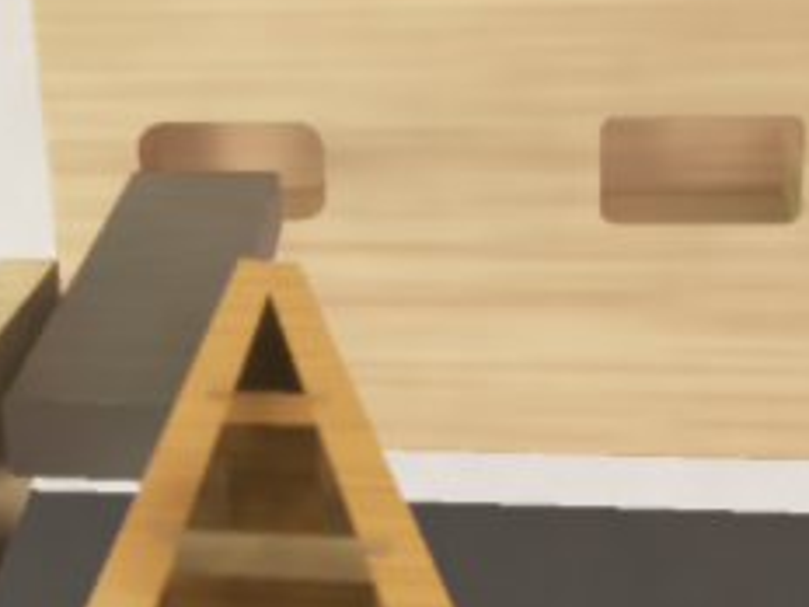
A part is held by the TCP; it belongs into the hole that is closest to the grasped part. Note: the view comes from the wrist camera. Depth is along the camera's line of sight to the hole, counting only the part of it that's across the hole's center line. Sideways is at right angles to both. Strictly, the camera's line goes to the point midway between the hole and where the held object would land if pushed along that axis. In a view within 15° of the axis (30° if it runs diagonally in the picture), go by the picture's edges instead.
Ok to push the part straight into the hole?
Yes. It's lined up and straight, so slide it straight in.

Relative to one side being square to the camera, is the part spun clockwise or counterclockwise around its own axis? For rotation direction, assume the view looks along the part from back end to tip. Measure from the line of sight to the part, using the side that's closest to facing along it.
Counterclockwise

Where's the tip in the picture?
(206, 200)

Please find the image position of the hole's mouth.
(231, 171)

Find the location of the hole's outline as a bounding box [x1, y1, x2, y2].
[135, 121, 327, 220]

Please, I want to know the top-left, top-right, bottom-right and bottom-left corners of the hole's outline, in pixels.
(135, 123), (322, 121), (327, 220), (143, 220)

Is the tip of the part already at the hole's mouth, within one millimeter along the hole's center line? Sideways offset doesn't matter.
No

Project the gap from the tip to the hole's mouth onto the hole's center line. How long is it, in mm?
8 mm

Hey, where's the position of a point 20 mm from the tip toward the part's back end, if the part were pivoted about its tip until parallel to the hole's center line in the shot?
(164, 303)

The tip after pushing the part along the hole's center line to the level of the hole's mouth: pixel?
(220, 168)

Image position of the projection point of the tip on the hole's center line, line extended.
(218, 204)
